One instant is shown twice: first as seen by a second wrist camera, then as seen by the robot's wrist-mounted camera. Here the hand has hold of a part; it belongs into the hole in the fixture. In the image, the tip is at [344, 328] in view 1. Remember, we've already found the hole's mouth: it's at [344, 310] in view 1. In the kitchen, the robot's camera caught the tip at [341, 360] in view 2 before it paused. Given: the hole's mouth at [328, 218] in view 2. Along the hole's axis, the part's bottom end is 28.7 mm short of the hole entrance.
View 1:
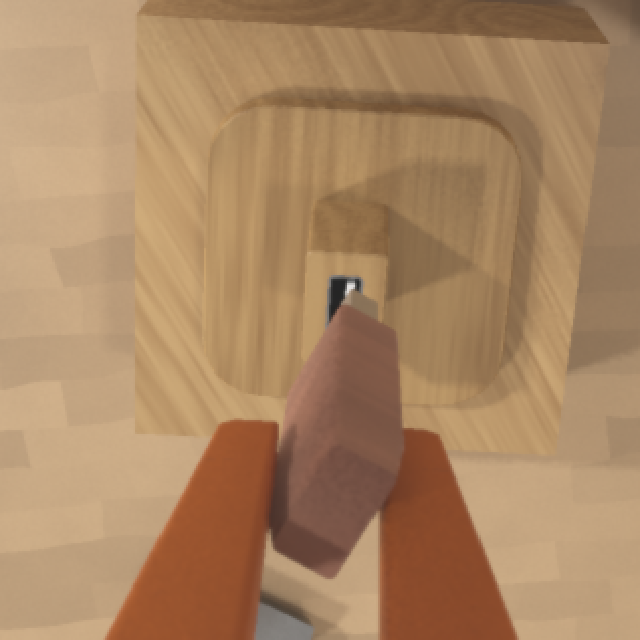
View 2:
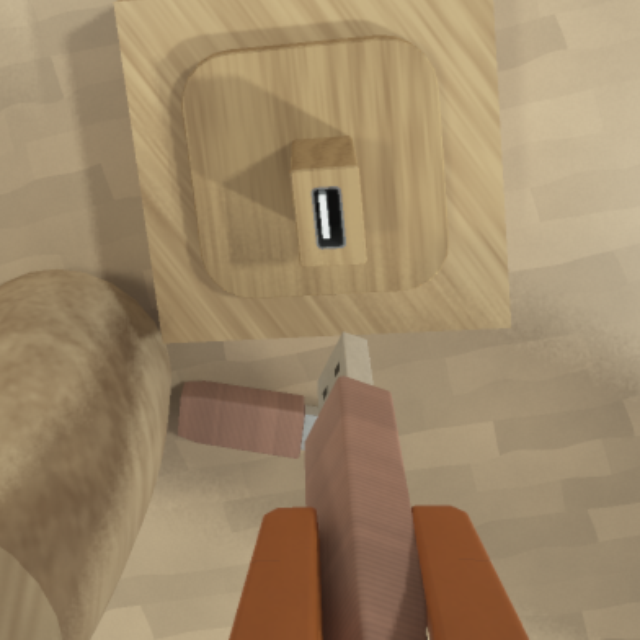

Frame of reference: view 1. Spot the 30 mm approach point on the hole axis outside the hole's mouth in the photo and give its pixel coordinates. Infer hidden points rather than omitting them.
[338, 415]
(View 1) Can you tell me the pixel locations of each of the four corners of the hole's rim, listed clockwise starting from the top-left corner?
[331, 276], [361, 278], [357, 343], [327, 341]
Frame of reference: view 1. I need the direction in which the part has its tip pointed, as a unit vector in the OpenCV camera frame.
[-0.01, -0.14, 0.99]
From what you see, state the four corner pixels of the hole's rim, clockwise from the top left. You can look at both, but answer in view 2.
[313, 189], [338, 188], [344, 245], [319, 247]
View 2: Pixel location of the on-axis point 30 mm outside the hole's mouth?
[334, 290]
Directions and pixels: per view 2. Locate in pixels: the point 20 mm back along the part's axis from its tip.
[350, 460]
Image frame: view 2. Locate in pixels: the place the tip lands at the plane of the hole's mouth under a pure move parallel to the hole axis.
[334, 279]
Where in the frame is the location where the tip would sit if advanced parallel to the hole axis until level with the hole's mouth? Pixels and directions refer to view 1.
[348, 238]
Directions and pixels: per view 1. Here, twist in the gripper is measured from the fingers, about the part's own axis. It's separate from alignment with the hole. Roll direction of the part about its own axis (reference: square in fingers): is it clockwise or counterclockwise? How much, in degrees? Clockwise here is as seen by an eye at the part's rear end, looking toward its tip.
27° clockwise
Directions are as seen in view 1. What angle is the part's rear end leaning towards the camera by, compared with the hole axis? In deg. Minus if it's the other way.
+9
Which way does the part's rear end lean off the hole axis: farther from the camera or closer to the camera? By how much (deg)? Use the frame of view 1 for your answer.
9° closer
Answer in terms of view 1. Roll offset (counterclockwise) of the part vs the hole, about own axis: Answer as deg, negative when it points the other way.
-27
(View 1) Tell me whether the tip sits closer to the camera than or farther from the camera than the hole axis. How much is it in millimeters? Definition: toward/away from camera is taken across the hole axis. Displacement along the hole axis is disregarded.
13.8 mm closer
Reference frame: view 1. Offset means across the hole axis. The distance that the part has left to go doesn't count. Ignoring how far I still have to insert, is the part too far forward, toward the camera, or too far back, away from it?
It's too far forward.
